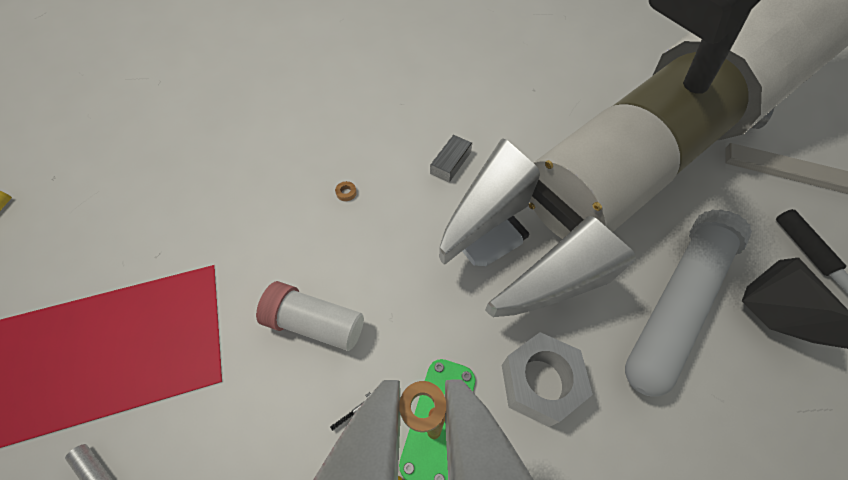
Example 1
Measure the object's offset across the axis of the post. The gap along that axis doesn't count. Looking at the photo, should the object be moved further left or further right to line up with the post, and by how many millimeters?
Further right, 6 mm
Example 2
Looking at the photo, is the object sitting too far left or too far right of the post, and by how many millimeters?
Too far left, 6 mm
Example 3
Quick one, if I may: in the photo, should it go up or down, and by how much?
Up, 2 mm
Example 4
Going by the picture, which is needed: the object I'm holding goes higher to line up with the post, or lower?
higher
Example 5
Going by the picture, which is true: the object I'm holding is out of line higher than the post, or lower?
lower
